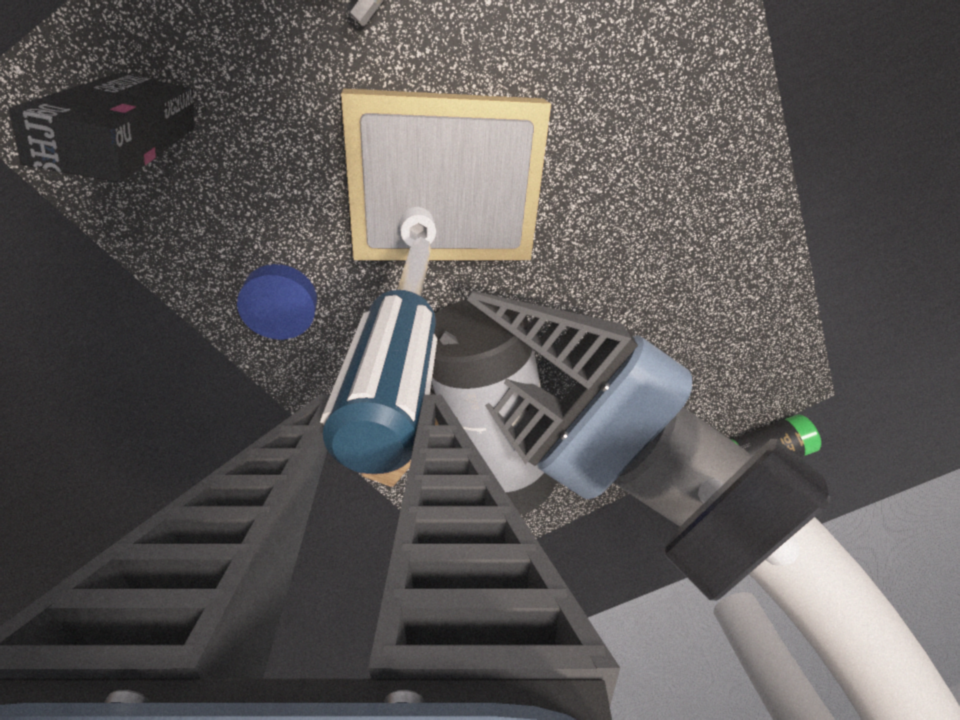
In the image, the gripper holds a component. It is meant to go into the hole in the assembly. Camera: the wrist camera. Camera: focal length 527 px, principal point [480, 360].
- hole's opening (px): [418, 232]
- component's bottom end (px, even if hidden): [421, 246]
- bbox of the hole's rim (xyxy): [409, 223, 427, 241]
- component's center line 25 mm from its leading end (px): [415, 267]
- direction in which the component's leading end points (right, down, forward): [0.00, -0.54, 0.84]
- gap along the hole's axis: 19.7 mm
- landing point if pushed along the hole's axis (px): [419, 230]
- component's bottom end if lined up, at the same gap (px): [420, 248]

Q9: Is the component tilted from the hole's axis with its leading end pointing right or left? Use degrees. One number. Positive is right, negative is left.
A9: 8

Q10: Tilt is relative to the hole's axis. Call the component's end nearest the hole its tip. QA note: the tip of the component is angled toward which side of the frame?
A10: Right

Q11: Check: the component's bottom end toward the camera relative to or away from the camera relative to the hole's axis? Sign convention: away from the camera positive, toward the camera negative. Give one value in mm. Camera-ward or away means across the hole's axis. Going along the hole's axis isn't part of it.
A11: -1.1

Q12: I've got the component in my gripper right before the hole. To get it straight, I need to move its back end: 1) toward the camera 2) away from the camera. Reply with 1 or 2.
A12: 2
